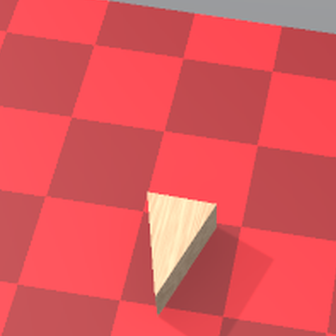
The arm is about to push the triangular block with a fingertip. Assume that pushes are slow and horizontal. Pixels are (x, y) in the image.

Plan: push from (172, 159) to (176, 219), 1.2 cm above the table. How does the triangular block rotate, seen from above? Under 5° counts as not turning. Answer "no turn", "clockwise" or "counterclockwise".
no turn

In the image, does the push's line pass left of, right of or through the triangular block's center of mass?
Through it

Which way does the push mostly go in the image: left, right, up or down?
down
